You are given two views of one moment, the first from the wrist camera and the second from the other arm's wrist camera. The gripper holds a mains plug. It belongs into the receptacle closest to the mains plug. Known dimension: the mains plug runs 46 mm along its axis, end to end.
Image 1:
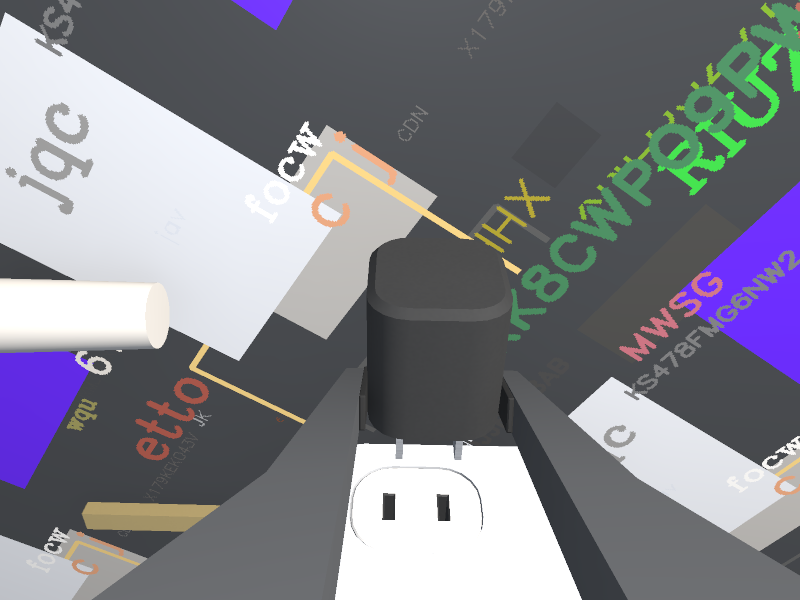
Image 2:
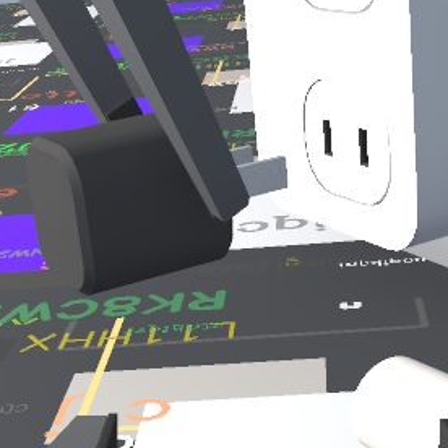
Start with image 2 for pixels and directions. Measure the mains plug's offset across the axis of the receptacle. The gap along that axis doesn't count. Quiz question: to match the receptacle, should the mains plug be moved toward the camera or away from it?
Toward it
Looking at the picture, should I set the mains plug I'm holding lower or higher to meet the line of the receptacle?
higher
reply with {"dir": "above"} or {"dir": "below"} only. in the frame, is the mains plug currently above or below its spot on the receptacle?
{"dir": "below"}
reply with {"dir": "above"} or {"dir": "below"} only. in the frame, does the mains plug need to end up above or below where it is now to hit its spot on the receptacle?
{"dir": "above"}
